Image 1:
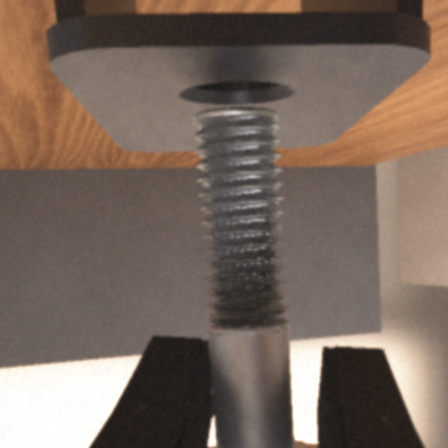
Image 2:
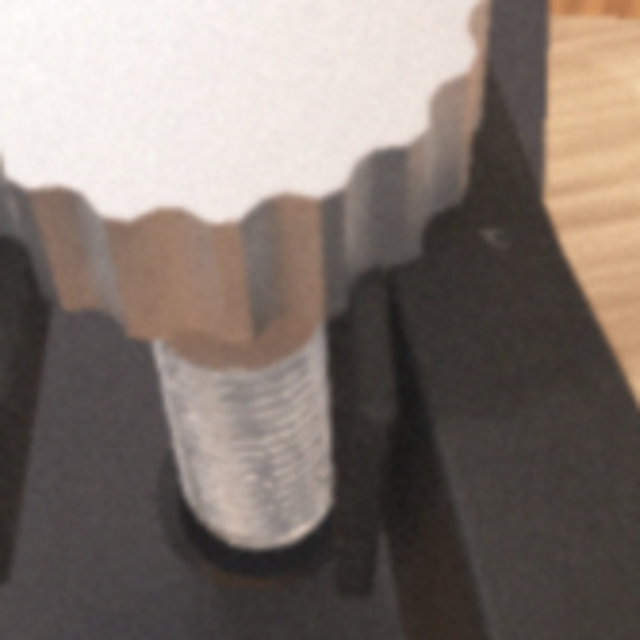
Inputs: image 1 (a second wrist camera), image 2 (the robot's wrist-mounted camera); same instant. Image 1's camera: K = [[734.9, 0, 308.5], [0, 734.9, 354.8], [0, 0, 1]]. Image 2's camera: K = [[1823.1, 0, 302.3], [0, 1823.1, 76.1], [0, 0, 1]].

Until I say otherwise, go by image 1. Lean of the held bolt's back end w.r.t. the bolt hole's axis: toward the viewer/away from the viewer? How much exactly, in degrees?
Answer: 0 degrees
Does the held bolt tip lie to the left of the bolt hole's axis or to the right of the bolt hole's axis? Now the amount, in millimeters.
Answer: left, 0.4 mm
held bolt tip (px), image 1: (236, 114)
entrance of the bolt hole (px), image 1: (237, 94)
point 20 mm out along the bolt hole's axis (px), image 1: (246, 241)
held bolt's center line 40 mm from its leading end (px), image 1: (252, 399)
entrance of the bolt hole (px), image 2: (257, 491)
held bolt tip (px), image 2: (261, 477)
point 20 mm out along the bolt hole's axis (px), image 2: (242, 375)
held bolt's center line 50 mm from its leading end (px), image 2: (215, 107)
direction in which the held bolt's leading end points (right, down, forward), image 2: [0.03, 0.58, 0.81]
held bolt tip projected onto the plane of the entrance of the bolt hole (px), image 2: (262, 491)
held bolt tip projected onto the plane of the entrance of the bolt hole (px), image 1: (234, 94)
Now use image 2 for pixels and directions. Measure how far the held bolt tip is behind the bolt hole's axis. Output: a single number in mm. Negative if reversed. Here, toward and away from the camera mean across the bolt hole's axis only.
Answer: -0.1
